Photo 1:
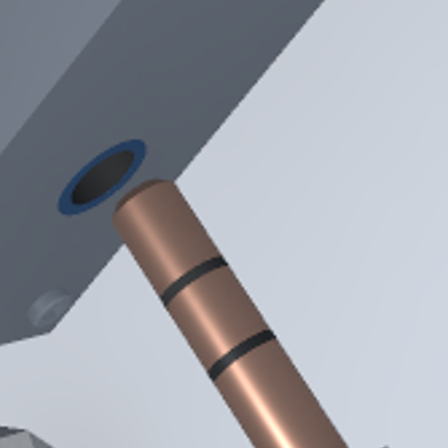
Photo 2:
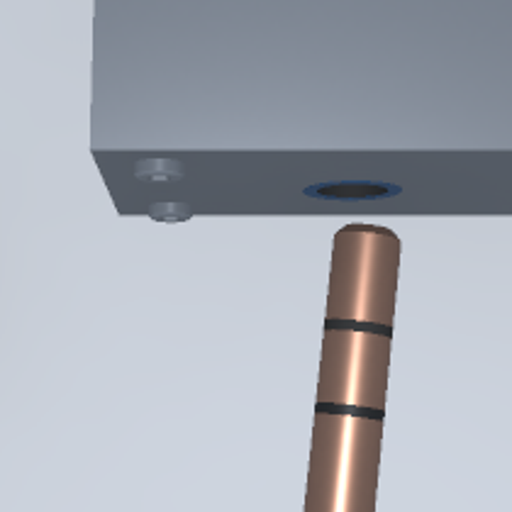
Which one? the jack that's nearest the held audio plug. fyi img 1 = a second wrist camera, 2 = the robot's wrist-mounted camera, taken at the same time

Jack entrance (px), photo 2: [352, 190]
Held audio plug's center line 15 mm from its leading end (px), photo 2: [351, 390]
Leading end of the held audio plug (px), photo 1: [137, 194]
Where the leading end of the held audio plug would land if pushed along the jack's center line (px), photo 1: [114, 165]
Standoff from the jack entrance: 3.5 mm
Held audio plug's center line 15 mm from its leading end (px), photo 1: [230, 337]
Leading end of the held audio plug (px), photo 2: [368, 228]
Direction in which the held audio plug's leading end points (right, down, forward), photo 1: [-0.58, -0.75, 0.33]

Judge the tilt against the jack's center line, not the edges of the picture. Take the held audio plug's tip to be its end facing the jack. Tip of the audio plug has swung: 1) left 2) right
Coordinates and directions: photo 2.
2

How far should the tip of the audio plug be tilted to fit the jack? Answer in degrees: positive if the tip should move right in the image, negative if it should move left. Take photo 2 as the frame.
-7°
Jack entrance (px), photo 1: [102, 177]
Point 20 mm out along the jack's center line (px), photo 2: [356, 407]
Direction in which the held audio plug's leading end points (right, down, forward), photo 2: [0.12, -0.96, 0.26]
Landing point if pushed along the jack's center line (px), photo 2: [368, 191]
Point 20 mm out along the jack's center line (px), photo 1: [242, 349]

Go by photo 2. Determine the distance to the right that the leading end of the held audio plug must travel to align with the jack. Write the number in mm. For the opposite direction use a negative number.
-1.5

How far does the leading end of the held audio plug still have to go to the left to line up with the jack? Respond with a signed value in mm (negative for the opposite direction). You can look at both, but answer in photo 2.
1.5

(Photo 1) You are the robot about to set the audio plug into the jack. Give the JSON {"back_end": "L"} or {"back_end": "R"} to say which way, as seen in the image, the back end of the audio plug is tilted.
{"back_end": "L"}

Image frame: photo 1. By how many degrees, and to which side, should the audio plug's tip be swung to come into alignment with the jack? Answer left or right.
6 degrees, left
